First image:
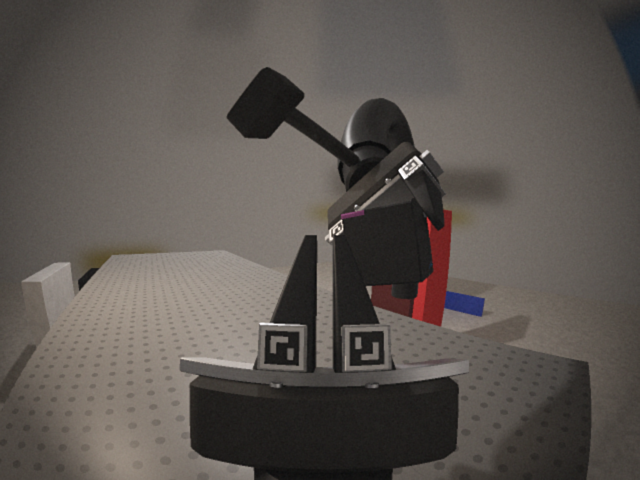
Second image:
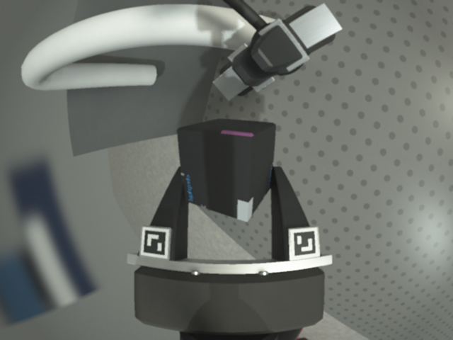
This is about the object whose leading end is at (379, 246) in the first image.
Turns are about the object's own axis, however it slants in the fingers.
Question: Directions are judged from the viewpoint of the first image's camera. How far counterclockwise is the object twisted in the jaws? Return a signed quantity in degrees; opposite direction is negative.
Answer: -28
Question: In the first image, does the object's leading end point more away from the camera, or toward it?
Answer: toward
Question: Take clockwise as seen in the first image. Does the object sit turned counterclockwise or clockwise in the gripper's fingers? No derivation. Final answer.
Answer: clockwise
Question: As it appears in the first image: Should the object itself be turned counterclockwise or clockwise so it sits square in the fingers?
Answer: counterclockwise
